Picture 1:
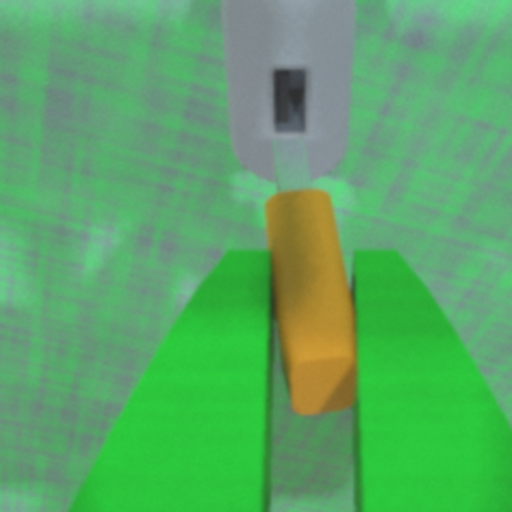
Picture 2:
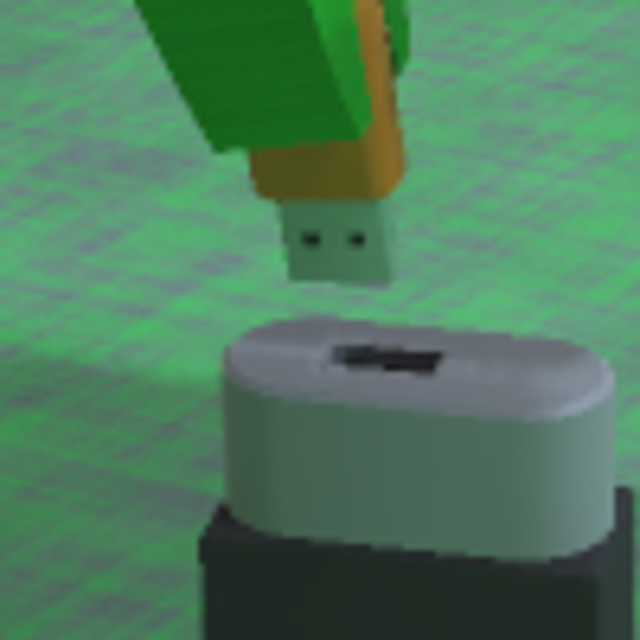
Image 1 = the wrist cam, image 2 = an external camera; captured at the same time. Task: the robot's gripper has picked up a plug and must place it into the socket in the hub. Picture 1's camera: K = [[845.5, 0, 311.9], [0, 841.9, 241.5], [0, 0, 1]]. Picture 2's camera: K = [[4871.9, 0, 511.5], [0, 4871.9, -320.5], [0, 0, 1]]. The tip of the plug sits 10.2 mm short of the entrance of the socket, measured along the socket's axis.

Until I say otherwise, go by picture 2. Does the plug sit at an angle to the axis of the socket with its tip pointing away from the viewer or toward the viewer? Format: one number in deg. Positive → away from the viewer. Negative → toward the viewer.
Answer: 6

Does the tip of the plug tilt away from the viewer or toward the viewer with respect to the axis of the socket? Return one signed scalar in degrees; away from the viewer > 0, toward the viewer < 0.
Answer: 6

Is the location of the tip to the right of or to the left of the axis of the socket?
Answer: left

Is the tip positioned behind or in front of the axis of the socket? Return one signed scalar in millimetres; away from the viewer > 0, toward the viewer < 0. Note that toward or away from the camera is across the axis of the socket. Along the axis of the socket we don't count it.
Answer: 1.2

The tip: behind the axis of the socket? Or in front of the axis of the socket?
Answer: behind

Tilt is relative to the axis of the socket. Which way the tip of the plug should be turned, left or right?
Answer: It should be turned to the left.

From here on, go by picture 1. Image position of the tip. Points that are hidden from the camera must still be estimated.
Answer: [288, 164]

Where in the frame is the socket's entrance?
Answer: [289, 102]

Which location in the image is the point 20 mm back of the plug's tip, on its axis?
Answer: [305, 268]

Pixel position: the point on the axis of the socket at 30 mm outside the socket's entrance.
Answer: [287, 240]

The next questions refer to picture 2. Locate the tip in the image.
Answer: [345, 273]

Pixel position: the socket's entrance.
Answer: [384, 359]

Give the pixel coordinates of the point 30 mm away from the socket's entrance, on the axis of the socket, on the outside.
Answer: [378, 113]

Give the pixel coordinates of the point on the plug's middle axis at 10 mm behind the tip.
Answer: [333, 196]

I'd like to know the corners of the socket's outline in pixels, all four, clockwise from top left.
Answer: [335, 344], [444, 354], [433, 374], [323, 364]

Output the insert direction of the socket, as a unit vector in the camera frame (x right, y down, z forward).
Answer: [0.01, 0.95, 0.32]

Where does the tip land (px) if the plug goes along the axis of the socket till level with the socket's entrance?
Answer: [348, 355]

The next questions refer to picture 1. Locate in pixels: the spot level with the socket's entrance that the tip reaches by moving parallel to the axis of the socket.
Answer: [289, 123]
